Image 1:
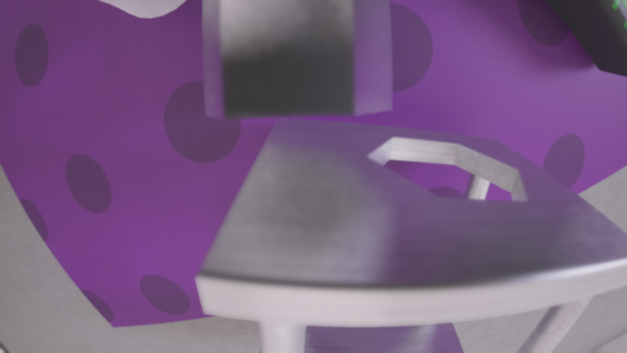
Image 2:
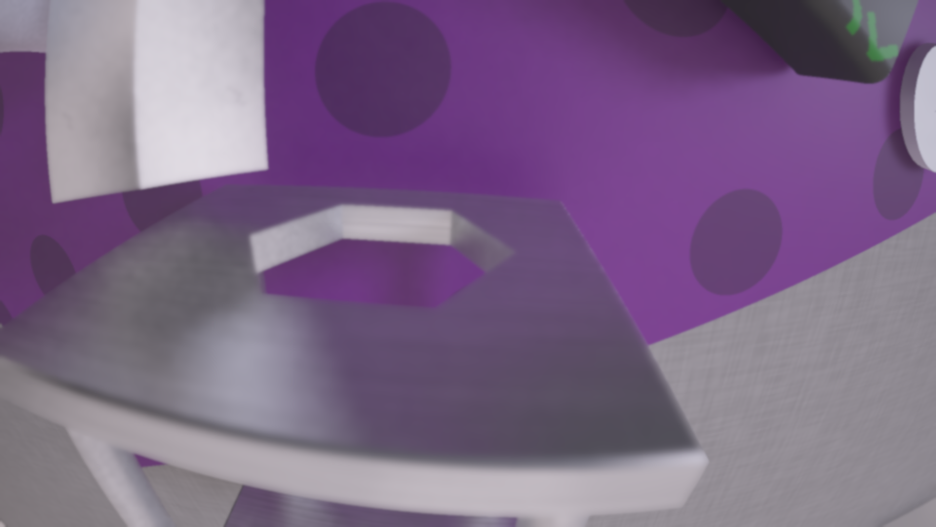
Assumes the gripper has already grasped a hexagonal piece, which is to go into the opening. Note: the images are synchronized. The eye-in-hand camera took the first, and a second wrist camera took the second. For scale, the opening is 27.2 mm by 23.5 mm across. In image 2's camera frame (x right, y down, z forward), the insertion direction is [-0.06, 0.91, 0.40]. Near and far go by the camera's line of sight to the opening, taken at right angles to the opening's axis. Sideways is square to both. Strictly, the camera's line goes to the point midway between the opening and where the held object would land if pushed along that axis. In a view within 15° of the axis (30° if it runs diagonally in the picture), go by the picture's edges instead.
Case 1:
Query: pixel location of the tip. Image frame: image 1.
[296, 110]

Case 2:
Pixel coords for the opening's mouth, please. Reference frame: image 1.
[451, 163]

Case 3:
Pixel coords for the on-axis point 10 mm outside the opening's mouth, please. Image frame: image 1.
[464, 99]

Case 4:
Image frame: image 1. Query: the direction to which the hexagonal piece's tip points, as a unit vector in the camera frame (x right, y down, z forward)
[0.03, 0.96, 0.27]

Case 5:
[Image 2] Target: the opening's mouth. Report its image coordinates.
[375, 242]

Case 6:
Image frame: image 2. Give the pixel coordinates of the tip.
[165, 180]

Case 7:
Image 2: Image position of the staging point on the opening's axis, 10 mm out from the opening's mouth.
[375, 139]

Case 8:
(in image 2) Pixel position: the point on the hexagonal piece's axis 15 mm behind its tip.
[160, 44]

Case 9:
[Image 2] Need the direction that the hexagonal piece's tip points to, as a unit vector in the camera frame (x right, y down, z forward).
[0.03, 0.96, 0.27]

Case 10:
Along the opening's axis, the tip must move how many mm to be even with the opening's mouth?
5.9 mm

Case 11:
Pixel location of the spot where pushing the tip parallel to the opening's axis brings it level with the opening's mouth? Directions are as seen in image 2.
[172, 232]

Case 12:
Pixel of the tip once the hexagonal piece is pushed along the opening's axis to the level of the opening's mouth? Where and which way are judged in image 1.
[294, 151]

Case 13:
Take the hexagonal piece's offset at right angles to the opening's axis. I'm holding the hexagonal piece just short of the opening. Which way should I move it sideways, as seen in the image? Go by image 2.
Right.

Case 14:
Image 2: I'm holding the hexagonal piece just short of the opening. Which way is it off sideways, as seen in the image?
Left.

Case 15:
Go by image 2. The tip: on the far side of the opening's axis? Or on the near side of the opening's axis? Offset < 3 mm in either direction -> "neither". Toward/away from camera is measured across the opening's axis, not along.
far side

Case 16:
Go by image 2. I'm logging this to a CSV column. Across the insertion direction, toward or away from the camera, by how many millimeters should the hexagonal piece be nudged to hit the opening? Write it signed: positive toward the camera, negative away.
10.9

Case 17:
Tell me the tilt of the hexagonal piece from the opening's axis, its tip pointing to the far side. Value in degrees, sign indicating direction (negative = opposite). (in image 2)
-10

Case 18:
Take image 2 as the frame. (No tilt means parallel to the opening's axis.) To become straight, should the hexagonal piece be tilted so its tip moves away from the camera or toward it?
It should be tilted so its tip moves away from the camera.

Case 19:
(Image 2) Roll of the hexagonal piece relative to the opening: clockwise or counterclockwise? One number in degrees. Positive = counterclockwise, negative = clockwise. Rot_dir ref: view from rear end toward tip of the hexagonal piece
0
